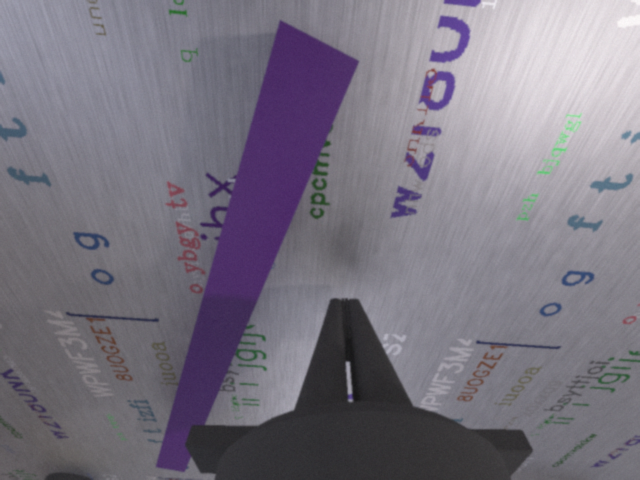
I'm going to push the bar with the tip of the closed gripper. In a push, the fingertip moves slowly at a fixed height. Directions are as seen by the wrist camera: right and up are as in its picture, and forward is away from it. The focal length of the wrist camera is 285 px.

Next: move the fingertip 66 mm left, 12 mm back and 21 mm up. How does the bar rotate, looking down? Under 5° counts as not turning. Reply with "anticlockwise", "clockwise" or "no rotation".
anticlockwise

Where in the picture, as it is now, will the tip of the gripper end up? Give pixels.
(196, 268)

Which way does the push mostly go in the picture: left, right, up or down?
left

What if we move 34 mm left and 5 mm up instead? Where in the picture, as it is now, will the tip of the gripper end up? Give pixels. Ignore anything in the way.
(274, 300)

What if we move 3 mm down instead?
(343, 316)
